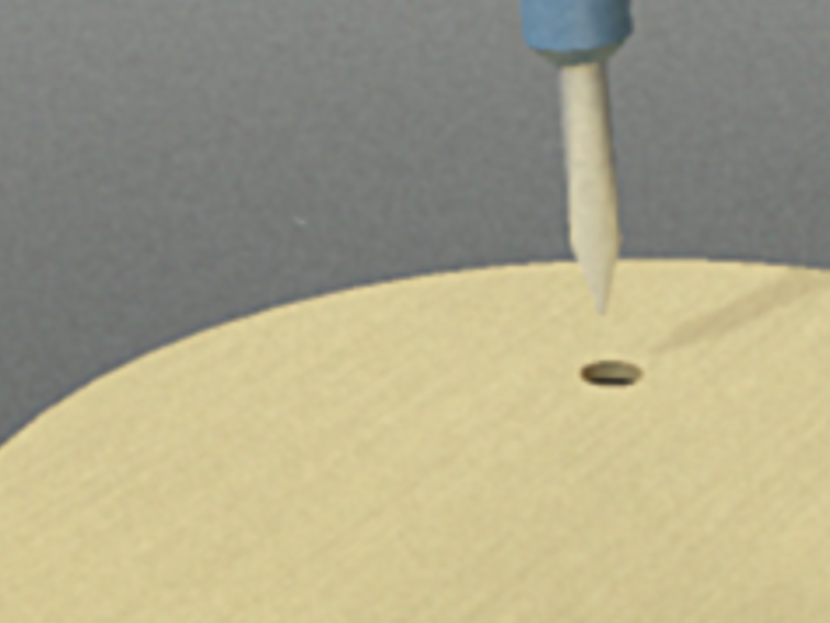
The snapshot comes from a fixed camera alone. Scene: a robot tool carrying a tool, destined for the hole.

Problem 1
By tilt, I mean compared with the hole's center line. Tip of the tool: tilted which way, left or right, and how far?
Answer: 5° to the right

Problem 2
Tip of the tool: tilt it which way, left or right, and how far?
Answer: 5° to the left

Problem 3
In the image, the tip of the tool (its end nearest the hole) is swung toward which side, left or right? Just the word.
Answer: right

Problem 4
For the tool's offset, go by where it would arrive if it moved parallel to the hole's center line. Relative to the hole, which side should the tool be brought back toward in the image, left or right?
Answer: Right
